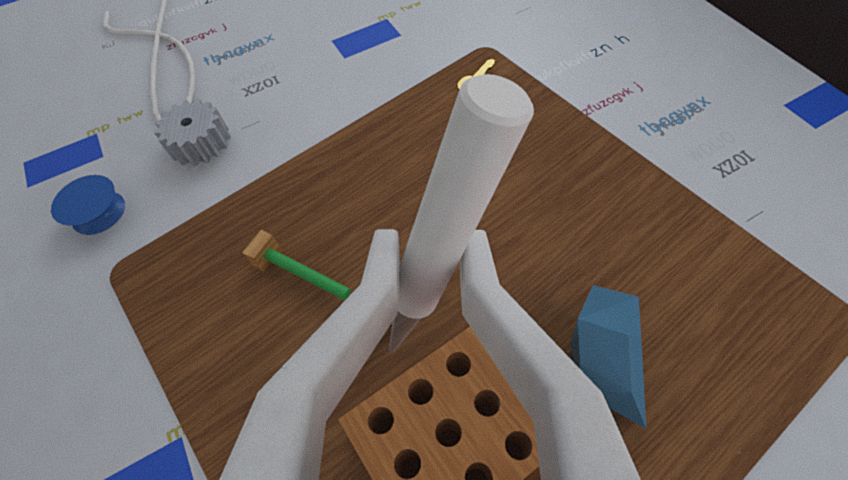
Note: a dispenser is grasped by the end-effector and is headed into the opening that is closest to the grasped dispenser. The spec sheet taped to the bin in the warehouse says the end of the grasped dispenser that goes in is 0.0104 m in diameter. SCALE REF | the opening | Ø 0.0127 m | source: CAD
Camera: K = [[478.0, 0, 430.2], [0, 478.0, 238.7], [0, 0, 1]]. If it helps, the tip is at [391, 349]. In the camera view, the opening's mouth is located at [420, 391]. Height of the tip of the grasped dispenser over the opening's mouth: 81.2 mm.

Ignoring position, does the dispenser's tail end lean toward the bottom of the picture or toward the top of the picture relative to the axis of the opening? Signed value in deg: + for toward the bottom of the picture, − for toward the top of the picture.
-6.8

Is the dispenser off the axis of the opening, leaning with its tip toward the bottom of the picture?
Yes

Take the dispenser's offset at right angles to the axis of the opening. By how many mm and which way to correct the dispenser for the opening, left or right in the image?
4.6 mm right

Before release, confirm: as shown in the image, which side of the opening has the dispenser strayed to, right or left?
Left

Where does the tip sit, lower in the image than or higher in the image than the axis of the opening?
Lower

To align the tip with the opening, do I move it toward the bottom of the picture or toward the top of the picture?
Up

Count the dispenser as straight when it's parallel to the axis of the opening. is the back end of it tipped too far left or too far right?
right

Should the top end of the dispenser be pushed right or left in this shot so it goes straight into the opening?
Left.

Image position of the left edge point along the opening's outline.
[407, 391]

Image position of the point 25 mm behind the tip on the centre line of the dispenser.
[406, 316]

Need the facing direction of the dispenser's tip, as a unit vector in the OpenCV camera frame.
[-0.23, 0.59, 0.77]

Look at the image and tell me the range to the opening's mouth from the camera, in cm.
24.8 cm

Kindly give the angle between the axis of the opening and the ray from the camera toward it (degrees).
13.1

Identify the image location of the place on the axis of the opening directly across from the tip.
[405, 338]

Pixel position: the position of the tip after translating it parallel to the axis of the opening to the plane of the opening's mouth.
[411, 400]

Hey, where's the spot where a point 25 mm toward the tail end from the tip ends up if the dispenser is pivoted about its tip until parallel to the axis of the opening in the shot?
[382, 324]
